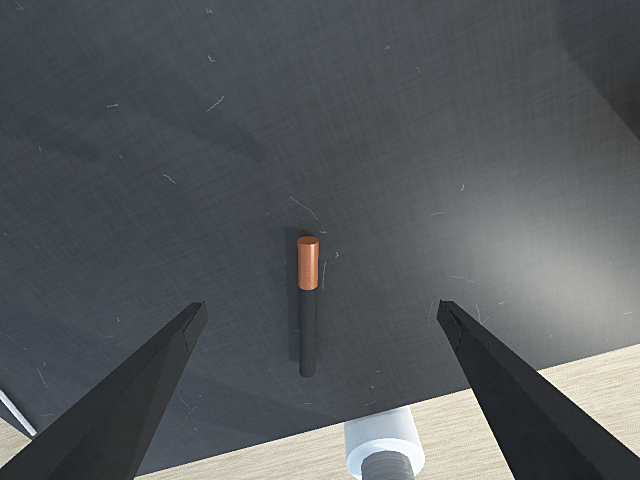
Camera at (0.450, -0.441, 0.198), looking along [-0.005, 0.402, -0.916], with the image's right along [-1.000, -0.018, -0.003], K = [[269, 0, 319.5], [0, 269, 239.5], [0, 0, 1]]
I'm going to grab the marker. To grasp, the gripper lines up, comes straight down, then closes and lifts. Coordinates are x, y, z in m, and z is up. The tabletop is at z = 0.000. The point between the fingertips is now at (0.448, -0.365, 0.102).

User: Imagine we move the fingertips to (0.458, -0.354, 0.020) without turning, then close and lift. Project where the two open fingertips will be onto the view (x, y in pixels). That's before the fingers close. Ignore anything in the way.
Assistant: (238, 251) and (376, 250)

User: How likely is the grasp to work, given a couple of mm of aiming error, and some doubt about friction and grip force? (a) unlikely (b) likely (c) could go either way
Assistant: a

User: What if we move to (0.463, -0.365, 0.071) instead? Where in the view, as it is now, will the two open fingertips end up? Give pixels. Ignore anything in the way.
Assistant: (201, 273) and (388, 272)

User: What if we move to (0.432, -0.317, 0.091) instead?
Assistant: (256, 369) and (442, 368)
